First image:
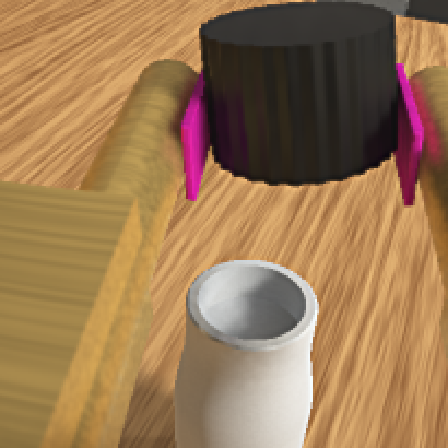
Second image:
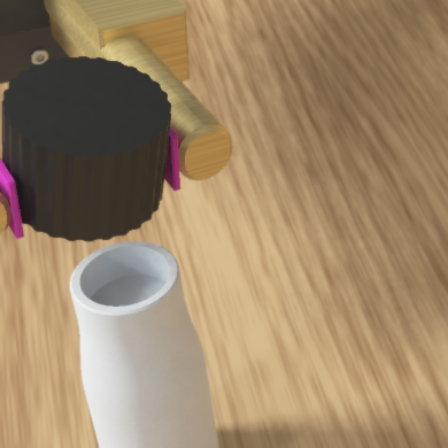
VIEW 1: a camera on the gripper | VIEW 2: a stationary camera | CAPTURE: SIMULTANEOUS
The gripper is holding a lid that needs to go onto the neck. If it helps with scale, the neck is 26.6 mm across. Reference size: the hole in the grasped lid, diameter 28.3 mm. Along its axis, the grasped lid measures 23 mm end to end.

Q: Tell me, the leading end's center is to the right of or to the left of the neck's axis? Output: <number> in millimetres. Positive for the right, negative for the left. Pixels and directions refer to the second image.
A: -4.8
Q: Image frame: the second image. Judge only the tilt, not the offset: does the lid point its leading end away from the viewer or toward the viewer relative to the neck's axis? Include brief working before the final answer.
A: Leading end at (84, 187)
20 mm back along its center line: (87, 116)
If it were straight, that would be at (67, 112)
The difference has a component of 5.2 px toward the viewer
At about 2.63 px/mm, that's 5.2 / 2.63 = 2.0 mm
Its upper end leans asin(2.0 / 20) = 6° that way, so its leading end points away from the viewer
Answer: away
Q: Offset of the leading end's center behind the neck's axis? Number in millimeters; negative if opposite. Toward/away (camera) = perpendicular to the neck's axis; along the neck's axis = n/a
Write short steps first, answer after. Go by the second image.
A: The second image: leading end at (84, 187), neck at (124, 275)
The first image: leading end at (304, 144), neck at (252, 300)
Let g be the gap along the axis, d the offset away from the second image's camera, and s the offset to the right in the second image
s ≈ -4.8 mm
In the second image it looks 20.6 mm out along the axis: 0.75 g + 0.66 d + 0.01 s = 20.6
In the first image it looks 29.3 mm out along the axis: 0.7 g - 0.69 d + 0.18 s = 29.3
Solving: g = 34.9 mm, d = -8.3 mm
Answer: -8.3
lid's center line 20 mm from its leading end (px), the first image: (297, 38)
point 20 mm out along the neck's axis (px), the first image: (259, 227)
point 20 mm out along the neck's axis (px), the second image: (111, 212)
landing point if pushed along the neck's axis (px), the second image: (109, 302)
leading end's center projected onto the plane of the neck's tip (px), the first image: (286, 280)
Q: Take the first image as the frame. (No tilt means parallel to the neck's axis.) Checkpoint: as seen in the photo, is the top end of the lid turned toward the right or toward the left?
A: left
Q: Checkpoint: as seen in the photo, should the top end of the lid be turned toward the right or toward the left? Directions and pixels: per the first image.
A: right
